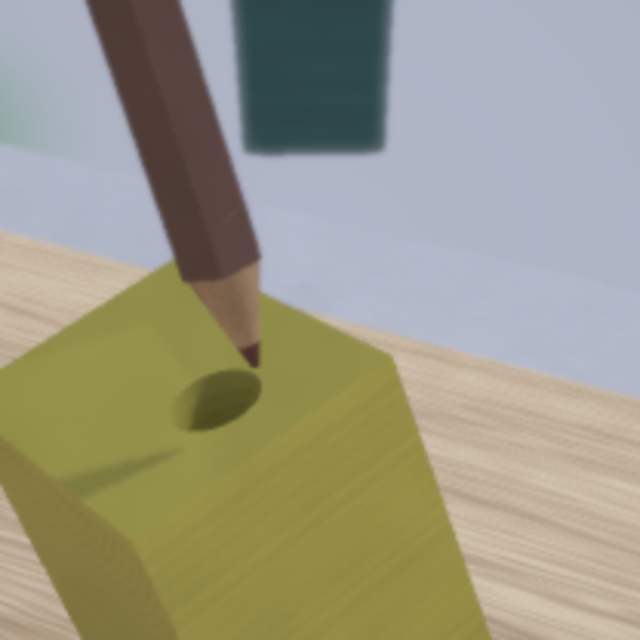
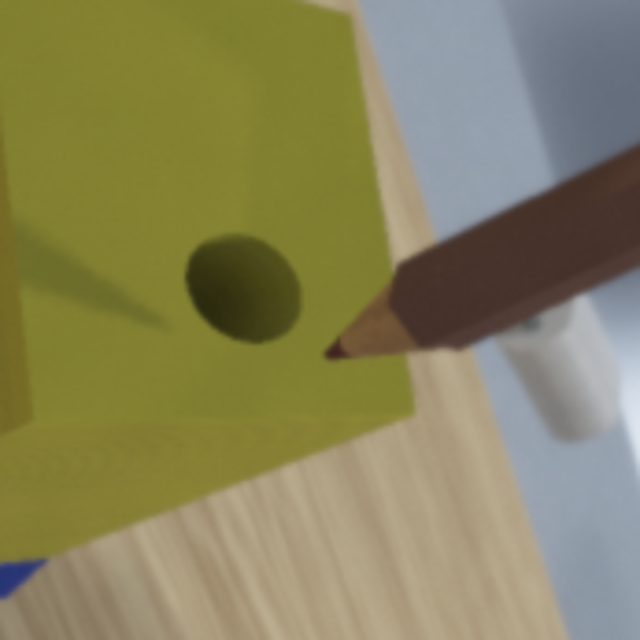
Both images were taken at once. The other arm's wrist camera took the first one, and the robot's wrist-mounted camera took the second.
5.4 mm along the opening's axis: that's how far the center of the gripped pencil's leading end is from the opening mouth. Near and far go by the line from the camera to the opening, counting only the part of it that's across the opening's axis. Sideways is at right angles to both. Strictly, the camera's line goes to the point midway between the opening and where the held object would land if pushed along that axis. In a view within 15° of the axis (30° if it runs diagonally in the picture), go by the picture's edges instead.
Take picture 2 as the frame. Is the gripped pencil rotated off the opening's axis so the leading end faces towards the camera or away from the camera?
towards
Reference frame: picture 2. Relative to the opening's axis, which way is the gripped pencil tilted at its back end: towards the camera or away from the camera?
away
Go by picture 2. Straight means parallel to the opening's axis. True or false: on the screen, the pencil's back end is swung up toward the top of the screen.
True
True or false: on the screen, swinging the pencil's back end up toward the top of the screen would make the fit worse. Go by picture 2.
True
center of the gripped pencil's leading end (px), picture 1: (255, 366)
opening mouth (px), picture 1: (215, 399)
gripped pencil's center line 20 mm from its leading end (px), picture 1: (189, 168)
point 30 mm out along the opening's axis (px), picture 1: (101, 132)
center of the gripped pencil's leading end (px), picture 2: (328, 355)
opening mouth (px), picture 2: (246, 287)
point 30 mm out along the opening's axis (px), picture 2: (508, 165)
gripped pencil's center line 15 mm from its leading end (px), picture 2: (470, 287)
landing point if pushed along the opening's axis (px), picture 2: (284, 374)
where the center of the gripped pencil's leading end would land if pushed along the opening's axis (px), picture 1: (274, 412)
